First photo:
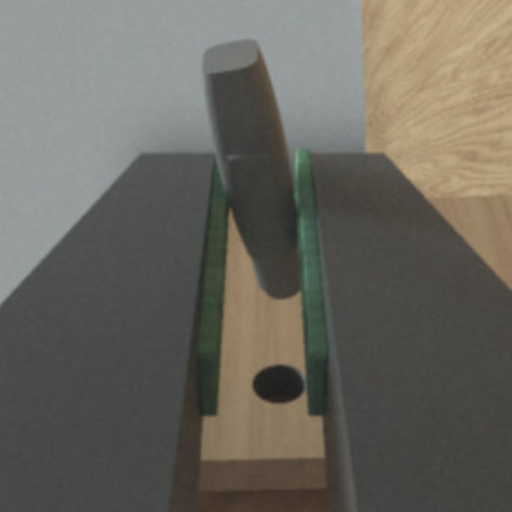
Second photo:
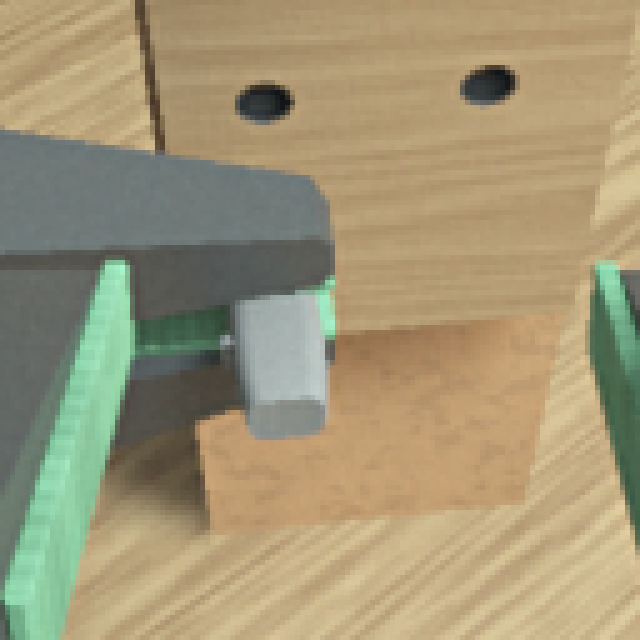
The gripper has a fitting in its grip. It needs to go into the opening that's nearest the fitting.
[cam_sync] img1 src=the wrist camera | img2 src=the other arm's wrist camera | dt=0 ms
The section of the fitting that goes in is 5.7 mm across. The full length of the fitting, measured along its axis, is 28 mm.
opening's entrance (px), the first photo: (279, 383)
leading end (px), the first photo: (284, 288)
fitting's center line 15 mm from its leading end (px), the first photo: (257, 172)
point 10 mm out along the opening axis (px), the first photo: (277, 319)
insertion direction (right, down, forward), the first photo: [0.03, 0.87, 0.49]
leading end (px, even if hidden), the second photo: (260, 218)
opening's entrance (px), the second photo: (264, 103)
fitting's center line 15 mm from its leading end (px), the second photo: (273, 318)
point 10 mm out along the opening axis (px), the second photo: (271, 171)
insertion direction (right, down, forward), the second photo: [-0.12, -0.80, 0.59]
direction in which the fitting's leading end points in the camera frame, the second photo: [-0.13, -0.69, 0.71]
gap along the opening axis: 15.8 mm
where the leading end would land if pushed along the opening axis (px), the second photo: (249, 110)
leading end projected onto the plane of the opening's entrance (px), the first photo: (287, 393)
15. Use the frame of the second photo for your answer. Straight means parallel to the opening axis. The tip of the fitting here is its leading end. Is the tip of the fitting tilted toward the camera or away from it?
away
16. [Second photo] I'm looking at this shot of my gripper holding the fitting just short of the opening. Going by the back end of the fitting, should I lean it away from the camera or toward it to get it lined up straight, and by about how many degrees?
Away from the camera, 9°
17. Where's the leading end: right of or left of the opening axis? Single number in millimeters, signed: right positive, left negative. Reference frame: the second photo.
-1.7
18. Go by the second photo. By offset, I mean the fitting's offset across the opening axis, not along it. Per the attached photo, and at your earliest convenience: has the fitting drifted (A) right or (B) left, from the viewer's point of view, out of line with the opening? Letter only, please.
B
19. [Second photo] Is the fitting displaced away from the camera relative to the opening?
Yes
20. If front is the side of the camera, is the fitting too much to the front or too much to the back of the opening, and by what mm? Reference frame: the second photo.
Too much to the back, 0.9 mm.
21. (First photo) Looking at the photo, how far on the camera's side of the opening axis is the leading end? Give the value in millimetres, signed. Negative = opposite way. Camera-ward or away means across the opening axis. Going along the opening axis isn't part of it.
+1.7
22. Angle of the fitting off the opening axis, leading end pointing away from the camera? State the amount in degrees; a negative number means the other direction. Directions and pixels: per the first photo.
-1
